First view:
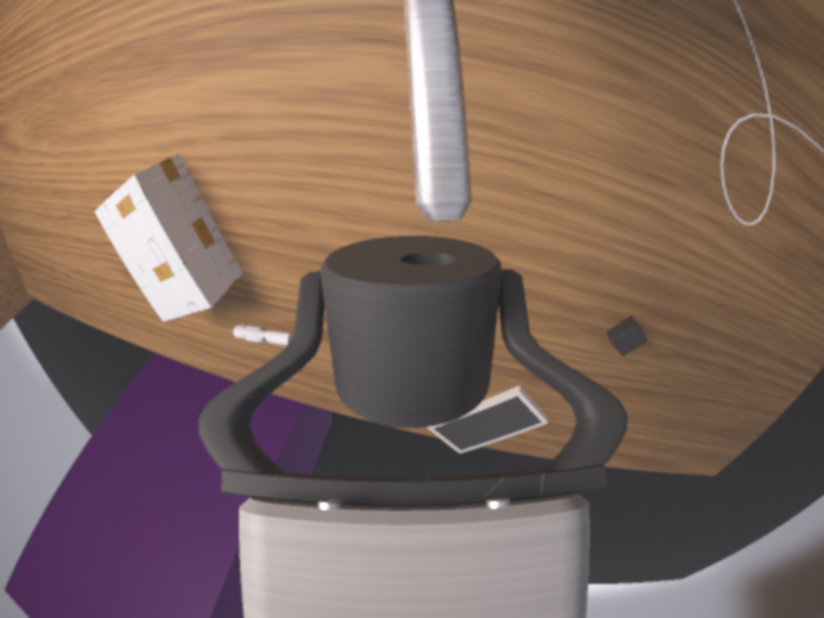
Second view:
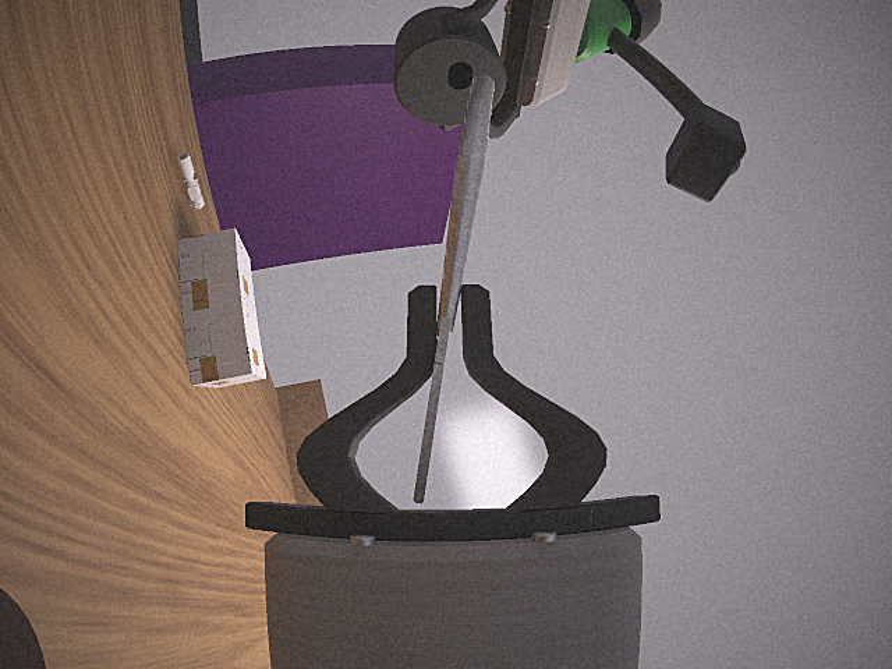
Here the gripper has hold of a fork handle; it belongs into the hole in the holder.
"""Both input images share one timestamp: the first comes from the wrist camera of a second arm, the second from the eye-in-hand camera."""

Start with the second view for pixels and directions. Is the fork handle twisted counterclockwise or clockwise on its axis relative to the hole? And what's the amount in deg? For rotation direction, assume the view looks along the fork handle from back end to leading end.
Clockwise, 2°

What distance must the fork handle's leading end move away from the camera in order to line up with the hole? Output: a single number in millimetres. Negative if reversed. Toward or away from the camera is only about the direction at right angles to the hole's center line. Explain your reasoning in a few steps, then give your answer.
The second view: leading end at (483, 82), hole at (460, 76)
The first view: leading end at (445, 220), hole at (428, 258)
Let g be the gap along the axis, d the offset away from the second view's camera, and s the offset to the right in the second view
s ≈ 8.0 mm
In the second view it looks 4.1 mm out along the axis: 0.5 g + 0.87 d - 0.04 s = 4.1
In the first view it looks 8.4 mm out along the axis: 0.96 g - 0.09 d - 0.27 s = 8.4
Solving: g = 10.9 mm, d = -1.2 mm
So: 1.2

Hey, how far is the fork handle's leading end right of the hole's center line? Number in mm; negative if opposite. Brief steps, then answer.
Leading end at (483, 82), hole at (460, 76)
Gap along the axis ≈ 11.0 mm
Pushed straight in, it lands at (479, 69)
Its miss has a component of 20.1 px right
Scale that way ≈ 2.51 px/mm
Offset = 20.1 / 2.51 = 8.0 mm
So: 8.0

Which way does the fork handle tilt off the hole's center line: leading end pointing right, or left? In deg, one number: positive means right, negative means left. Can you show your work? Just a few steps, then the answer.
Leading end at (483, 82)
50 mm back along its center line: (469, 168)
If it were straight, that would be at (507, 165)
The difference has a component of 37.0 px left
At about 3.37 px/mm, that's 37.0 / 3.37 = 11.0 mm
Its back end leans asin(11.0 / 50) = 13° that way, so its leading end points right
So: 13
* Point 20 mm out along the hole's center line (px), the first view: (428, 177)
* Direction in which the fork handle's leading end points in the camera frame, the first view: [0.06, 0.97, 0.23]
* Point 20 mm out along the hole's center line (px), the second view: (465, 101)
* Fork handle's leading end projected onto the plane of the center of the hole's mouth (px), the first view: (444, 267)
